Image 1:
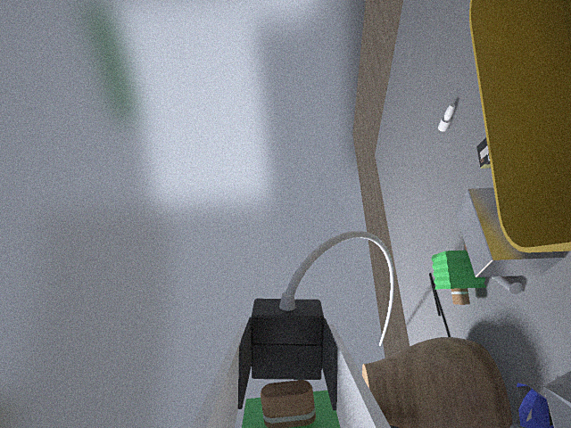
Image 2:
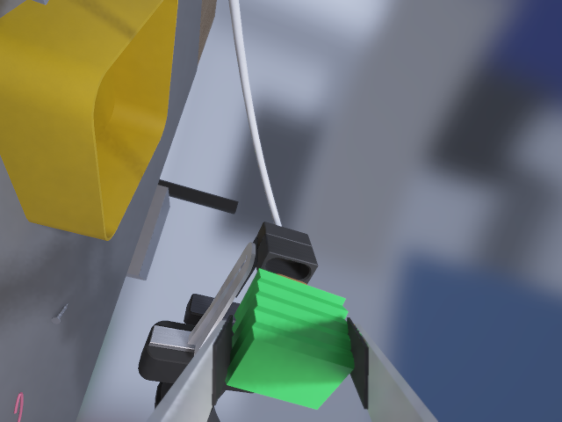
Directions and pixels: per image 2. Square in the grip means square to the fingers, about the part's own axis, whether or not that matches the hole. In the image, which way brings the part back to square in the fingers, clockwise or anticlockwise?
anticlockwise
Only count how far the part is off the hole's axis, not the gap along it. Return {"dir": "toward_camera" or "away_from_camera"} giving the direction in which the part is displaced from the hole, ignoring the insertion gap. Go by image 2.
{"dir": "away_from_camera"}
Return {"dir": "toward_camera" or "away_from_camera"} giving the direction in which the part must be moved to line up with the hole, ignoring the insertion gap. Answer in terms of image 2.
{"dir": "toward_camera"}
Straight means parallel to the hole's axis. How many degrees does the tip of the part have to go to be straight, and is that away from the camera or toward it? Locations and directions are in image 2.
2°, toward the camera
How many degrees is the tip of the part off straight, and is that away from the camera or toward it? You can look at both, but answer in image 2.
2°, away from the camera
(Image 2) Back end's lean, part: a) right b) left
b
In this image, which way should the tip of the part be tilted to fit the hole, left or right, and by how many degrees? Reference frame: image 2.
Left, 8 degrees
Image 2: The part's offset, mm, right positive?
-1.3 mm
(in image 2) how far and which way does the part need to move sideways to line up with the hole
1.3 mm right
